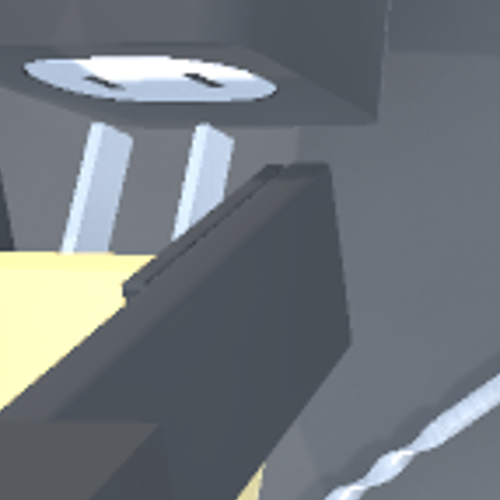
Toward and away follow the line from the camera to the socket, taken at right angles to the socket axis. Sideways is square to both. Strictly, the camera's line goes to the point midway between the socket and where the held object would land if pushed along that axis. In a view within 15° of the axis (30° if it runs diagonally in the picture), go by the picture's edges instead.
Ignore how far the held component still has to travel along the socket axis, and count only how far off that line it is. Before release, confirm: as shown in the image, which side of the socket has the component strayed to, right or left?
Right
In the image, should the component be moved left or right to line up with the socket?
Left
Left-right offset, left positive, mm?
-1.9 mm
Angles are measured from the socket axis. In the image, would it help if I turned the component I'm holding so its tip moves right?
No
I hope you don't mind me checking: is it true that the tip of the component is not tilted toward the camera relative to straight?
Yes
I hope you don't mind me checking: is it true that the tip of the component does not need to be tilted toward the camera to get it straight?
No
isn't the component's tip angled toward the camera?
no
